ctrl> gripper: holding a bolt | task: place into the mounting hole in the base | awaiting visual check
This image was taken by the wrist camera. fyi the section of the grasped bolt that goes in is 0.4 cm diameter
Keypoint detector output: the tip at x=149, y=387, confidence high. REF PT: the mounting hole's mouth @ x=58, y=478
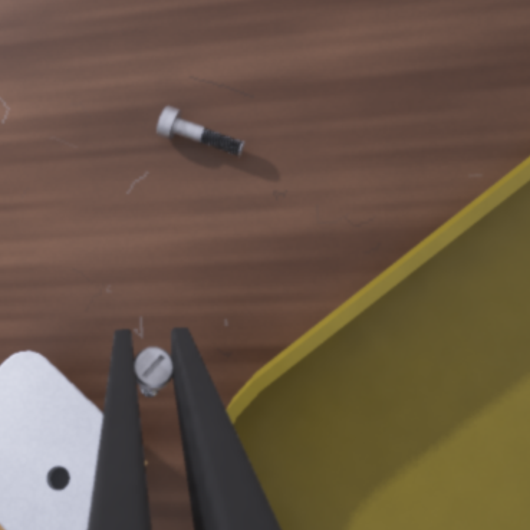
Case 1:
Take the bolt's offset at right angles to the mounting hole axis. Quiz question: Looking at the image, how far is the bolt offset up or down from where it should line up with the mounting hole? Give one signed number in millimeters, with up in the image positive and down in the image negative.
+18 mm

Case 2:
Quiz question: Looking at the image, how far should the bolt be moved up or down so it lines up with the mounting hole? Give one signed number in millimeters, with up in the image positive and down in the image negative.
-18 mm

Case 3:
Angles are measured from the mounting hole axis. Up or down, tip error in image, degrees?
Down 4°
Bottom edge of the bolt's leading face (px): x=149, y=397
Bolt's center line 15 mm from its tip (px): x=152, y=372
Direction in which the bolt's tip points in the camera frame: [0.01, 0.41, 0.91]
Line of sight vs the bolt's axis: 11°
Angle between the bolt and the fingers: 45°

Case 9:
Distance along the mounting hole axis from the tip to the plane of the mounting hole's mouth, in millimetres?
Can't tell exactly from nearly end-on: probably 0 to 14 mm. A side view would help.
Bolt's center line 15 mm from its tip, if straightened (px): x=153, y=378
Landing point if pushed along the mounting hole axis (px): x=148, y=391
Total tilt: 4°
